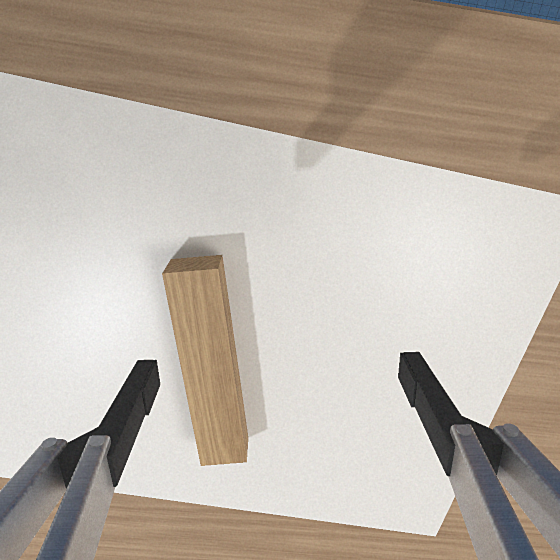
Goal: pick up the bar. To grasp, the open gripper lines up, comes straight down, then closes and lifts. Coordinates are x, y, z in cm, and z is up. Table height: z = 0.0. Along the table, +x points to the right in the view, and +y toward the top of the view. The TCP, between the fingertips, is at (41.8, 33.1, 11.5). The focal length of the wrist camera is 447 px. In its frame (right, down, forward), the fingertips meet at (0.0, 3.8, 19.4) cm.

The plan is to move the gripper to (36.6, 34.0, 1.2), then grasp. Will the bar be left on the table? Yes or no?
No

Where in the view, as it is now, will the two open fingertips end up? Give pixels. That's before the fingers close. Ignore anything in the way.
(113, 269) and (276, 264)

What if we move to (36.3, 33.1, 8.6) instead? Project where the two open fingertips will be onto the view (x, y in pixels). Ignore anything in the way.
(59, 339) and (271, 332)

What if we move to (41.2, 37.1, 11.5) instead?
(134, 288) and (394, 281)
